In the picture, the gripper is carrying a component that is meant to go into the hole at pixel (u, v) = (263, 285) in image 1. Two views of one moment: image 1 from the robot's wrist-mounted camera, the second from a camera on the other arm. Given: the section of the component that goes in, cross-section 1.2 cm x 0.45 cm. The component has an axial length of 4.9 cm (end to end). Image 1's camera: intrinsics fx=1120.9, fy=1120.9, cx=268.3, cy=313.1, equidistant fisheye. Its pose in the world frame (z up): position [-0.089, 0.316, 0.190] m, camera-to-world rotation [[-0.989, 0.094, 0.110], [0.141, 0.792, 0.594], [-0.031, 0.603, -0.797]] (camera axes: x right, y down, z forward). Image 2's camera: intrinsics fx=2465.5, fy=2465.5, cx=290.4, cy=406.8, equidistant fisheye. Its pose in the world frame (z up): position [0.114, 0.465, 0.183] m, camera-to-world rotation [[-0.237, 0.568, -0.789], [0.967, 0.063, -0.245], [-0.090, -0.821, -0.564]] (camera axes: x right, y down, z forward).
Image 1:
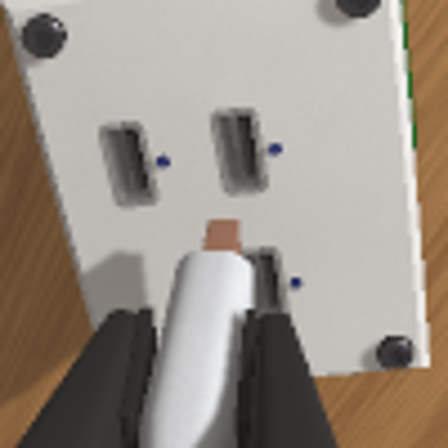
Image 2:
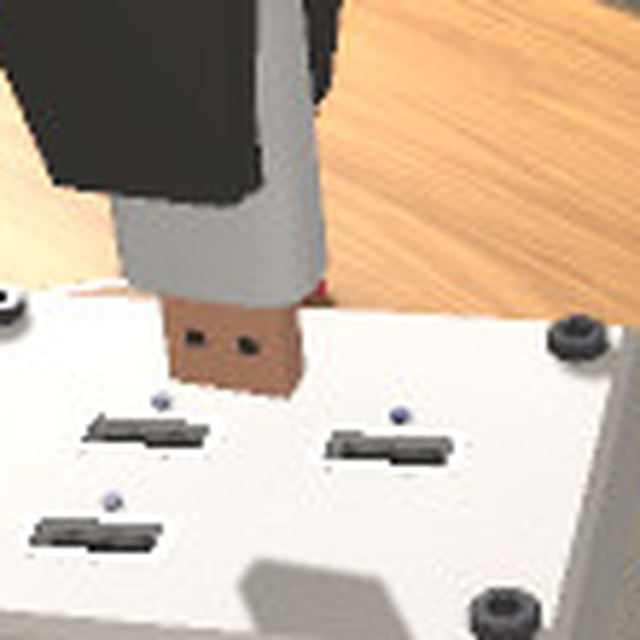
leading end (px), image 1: (225, 253)
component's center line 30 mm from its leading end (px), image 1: (200, 393)
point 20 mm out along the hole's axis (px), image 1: (258, 367)
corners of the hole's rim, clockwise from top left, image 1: (242, 255), (273, 252), (284, 315), (254, 318)
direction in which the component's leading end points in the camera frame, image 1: [0.07, -0.61, 0.79]
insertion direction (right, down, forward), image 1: [0.03, -0.60, 0.80]
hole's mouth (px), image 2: (388, 449)
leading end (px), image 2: (238, 378)
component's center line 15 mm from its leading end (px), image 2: (220, 243)
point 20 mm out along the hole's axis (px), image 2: (373, 268)
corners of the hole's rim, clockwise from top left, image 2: (331, 430), (457, 438), (447, 468), (319, 459)
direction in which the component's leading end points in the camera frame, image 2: [0.09, 0.80, 0.60]
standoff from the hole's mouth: 9 mm
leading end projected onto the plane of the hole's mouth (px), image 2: (248, 460)
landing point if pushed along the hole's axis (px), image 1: (229, 218)
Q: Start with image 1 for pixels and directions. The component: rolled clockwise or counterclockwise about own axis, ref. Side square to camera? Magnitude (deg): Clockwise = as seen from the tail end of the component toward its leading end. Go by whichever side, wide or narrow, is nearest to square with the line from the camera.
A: counterclockwise, 9.8 deg
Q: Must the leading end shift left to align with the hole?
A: no
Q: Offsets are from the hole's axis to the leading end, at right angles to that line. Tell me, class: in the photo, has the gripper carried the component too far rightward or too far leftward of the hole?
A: It has carried it too far leftward.
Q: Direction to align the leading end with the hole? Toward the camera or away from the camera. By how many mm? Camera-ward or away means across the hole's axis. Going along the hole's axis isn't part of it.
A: away, 12 mm
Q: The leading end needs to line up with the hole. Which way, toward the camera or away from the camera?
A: away
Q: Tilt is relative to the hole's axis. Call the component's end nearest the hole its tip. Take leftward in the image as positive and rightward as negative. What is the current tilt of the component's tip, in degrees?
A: -2.2°
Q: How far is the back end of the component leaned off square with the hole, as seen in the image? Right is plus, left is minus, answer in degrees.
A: -2.2°
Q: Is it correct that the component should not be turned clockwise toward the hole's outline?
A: Yes
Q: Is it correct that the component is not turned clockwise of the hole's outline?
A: No
